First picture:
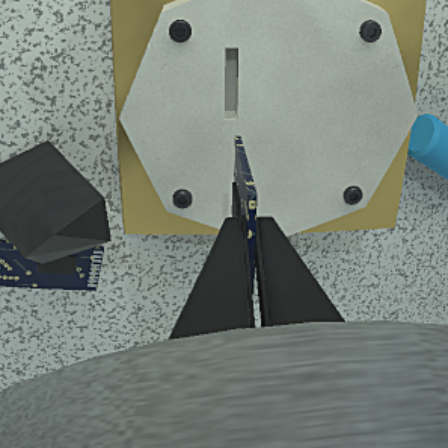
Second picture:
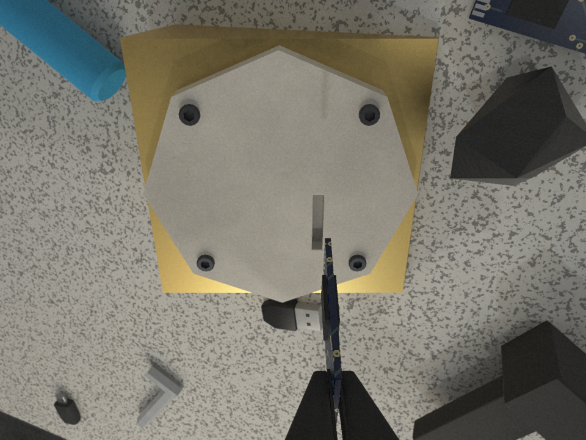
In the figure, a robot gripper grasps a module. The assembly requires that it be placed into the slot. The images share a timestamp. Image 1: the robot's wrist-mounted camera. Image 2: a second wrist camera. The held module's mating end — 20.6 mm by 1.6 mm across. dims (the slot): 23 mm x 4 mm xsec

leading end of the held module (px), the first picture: (237, 175)
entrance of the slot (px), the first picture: (231, 84)
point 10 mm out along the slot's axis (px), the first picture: (233, 96)
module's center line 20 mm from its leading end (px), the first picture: (242, 204)
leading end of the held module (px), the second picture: (326, 264)
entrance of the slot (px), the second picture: (317, 223)
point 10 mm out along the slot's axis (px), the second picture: (319, 237)
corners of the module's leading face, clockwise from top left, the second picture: (324, 237), (330, 237), (327, 287), (321, 287)
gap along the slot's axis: 39.7 mm
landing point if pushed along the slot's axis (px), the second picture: (319, 200)
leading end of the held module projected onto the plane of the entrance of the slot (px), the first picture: (229, 112)
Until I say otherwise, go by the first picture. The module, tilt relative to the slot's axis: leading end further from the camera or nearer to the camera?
further
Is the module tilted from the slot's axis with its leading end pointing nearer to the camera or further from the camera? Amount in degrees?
further, 12°
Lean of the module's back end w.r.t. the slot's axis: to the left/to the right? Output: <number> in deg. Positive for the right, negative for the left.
2
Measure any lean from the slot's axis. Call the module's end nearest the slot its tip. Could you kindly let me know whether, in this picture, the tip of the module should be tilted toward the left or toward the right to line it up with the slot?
The tip should be tilted toward the right.
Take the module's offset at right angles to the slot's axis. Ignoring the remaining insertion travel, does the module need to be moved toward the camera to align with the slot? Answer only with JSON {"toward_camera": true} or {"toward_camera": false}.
{"toward_camera": true}
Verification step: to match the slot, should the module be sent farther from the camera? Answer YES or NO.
NO
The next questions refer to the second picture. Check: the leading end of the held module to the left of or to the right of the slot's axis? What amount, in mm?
right, 1.3 mm
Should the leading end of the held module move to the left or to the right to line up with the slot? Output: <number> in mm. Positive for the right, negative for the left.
-1.3
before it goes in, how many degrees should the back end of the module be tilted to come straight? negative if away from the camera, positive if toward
+12°
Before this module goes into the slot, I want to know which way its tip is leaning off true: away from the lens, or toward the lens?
Toward the lens
